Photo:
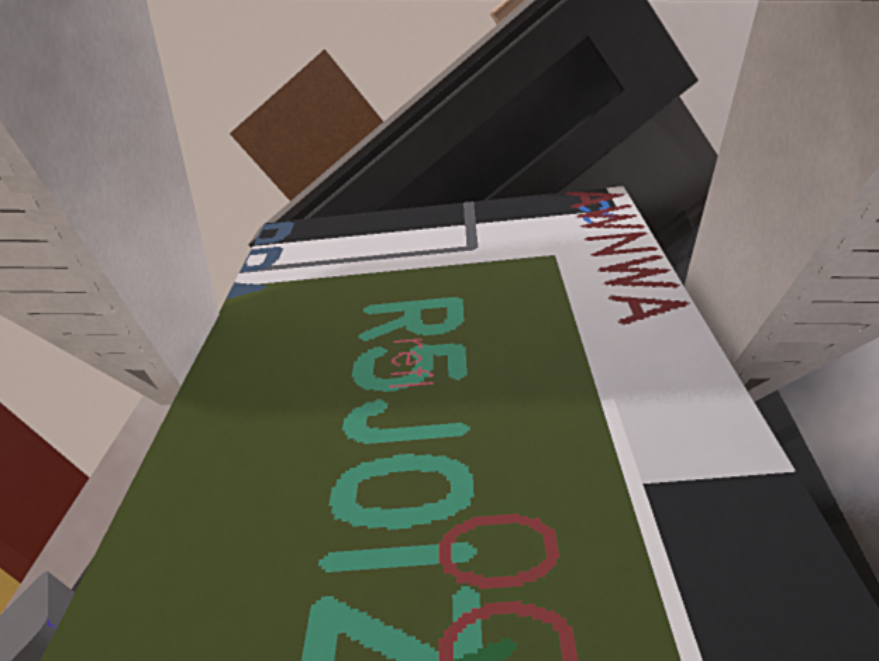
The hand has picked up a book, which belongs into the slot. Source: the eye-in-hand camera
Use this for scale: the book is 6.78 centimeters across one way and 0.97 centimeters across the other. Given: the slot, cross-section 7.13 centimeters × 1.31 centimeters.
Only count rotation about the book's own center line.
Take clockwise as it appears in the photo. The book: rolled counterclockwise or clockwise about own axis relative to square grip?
counterclockwise
